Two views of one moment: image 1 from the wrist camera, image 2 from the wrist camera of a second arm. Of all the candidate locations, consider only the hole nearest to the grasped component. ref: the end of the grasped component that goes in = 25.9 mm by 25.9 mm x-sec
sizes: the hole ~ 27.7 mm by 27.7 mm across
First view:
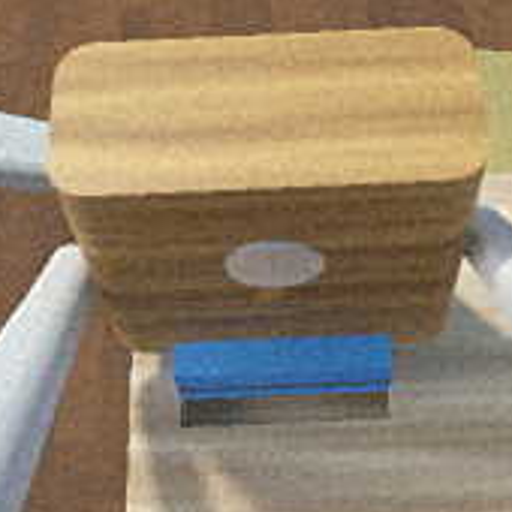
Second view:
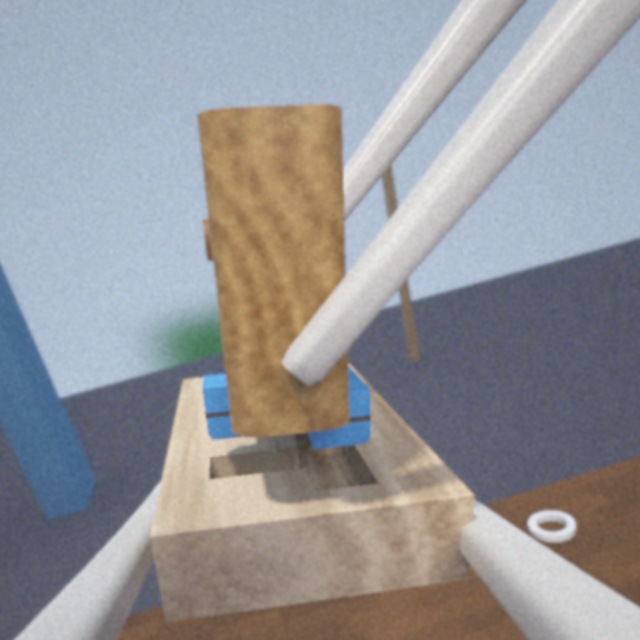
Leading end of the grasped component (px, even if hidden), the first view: [281, 302]
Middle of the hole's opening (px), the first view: [283, 323]
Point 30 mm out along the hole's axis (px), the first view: [275, 221]
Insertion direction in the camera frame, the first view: [0.04, 0.52, 0.85]
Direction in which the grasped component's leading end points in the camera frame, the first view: [0.04, 0.52, 0.85]
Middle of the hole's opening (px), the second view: [284, 459]
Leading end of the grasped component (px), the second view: [281, 425]
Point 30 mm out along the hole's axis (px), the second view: [271, 293]
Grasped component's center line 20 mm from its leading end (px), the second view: [273, 313]
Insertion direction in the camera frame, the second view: [0.06, 0.93, 0.37]
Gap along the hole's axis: 7 mm
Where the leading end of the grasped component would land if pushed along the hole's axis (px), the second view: [284, 459]
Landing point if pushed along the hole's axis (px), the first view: [283, 322]
